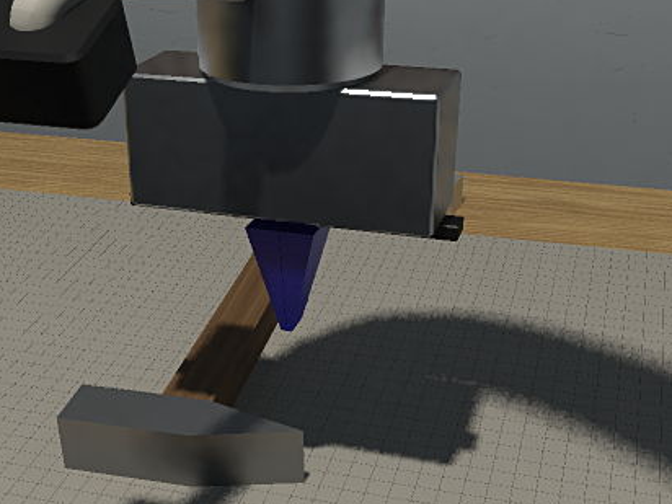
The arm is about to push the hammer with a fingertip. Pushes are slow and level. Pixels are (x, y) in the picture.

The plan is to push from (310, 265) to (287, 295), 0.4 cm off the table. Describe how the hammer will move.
It slides along with almost no turn.
